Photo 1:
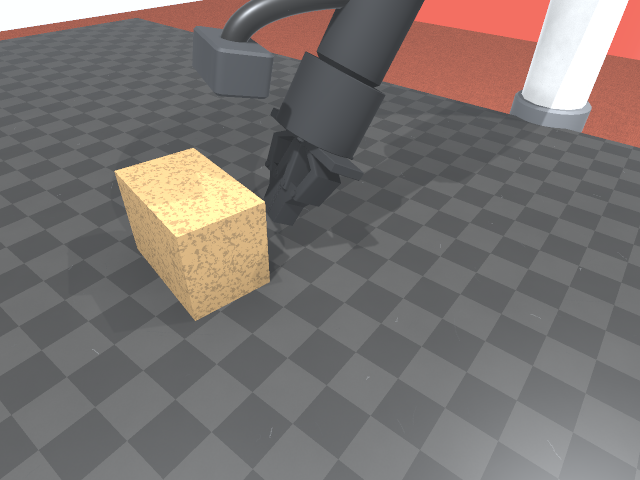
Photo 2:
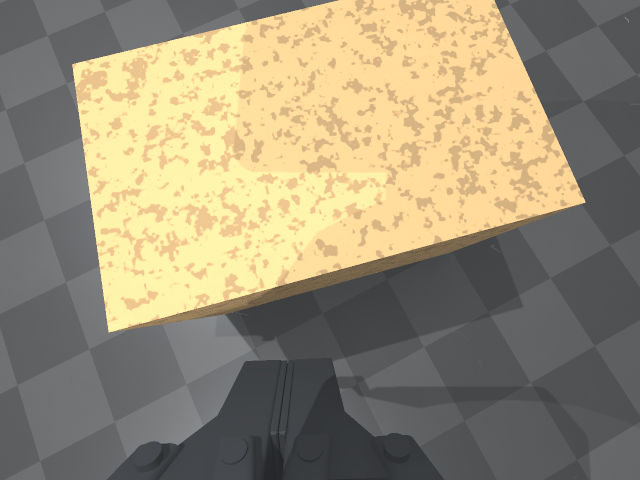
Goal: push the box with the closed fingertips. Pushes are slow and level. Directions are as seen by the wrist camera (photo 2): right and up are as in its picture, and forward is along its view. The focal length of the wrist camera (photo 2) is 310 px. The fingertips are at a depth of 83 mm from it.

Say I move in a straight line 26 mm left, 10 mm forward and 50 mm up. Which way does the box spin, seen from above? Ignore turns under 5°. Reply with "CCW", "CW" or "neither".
CW

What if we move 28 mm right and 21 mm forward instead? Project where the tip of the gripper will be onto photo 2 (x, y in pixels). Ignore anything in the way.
[379, 355]
